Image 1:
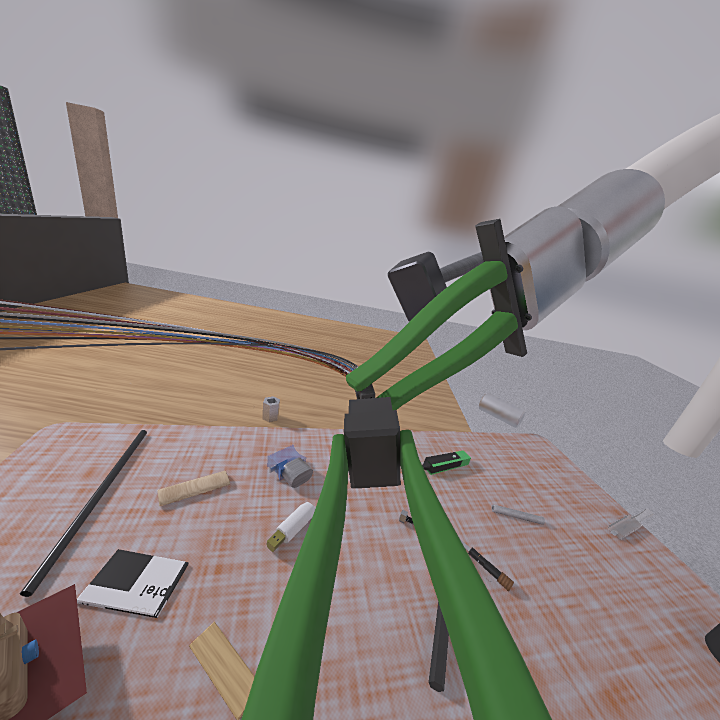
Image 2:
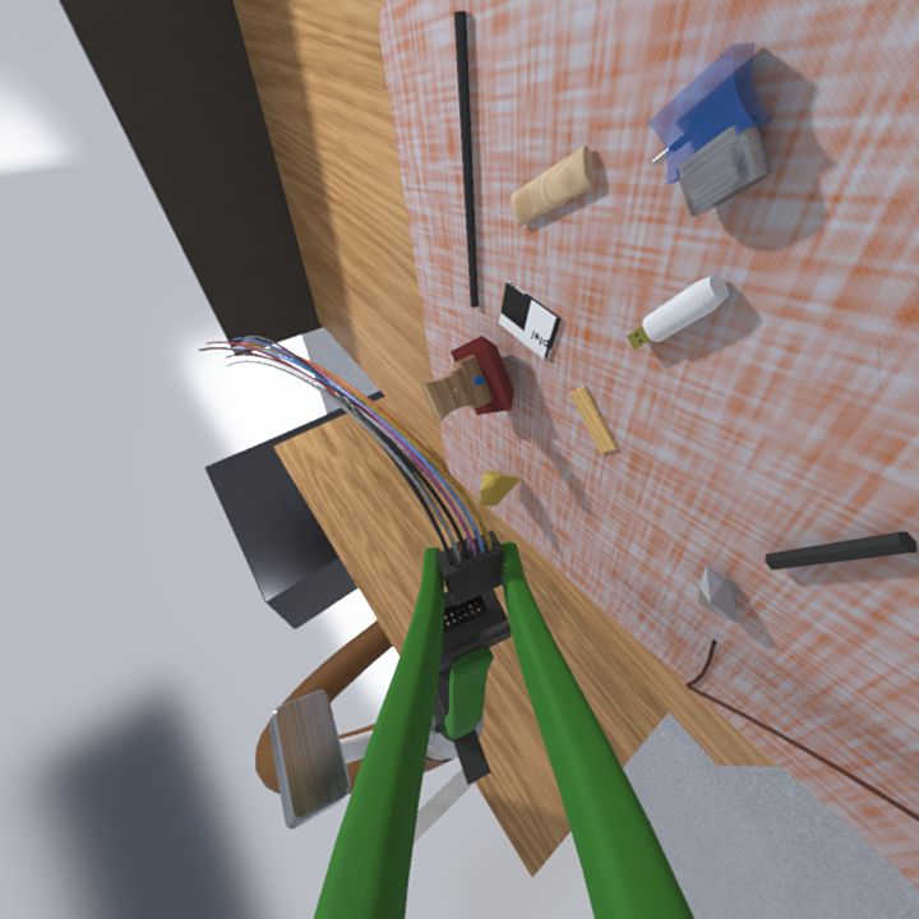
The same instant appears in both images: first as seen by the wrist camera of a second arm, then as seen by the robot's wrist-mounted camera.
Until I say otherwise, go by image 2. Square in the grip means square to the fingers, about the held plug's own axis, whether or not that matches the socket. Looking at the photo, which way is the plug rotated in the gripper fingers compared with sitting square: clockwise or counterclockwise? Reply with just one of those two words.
counterclockwise

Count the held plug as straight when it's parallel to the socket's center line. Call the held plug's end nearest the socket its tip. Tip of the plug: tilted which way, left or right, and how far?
2° to the right

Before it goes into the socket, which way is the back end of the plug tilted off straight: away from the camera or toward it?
The back end is tilted 7° away from the camera.

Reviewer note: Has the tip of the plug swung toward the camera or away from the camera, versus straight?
The tip has swung 7° toward the camera.

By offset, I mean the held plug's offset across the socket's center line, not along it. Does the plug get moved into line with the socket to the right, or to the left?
left

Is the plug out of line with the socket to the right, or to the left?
right

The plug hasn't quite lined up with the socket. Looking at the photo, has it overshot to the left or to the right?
It has overshot to the right.

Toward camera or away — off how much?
2.2 mm away from the camera.
